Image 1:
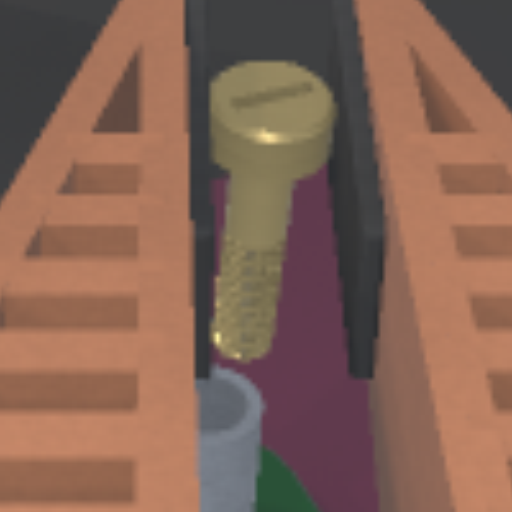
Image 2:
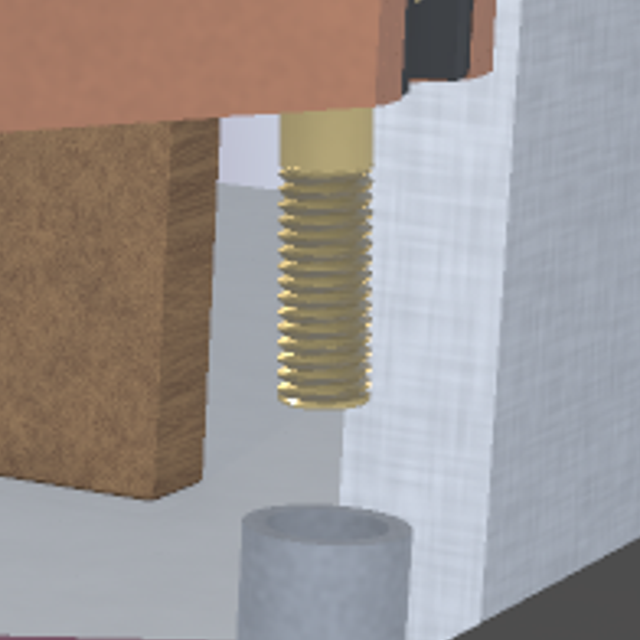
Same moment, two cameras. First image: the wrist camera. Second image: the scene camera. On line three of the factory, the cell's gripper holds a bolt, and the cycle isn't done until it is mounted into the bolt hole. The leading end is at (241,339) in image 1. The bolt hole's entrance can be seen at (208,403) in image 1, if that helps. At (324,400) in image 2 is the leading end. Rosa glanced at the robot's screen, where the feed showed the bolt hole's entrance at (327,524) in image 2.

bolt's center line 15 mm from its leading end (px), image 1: (259,199)
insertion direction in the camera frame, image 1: [-0.03, 0.81, 0.59]
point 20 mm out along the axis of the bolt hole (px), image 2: (349,146)
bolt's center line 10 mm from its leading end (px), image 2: (325,209)
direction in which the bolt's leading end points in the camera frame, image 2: [-0.01, 0.97, 0.24]
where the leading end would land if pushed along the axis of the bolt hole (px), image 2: (316,534)
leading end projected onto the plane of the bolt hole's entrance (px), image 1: (236,403)
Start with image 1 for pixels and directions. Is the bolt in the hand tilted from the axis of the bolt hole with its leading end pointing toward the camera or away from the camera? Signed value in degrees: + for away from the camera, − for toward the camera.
2
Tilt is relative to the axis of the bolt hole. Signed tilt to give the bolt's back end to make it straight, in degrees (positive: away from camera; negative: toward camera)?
+2°
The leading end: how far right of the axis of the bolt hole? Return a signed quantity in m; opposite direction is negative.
0.002
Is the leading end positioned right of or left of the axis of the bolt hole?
right
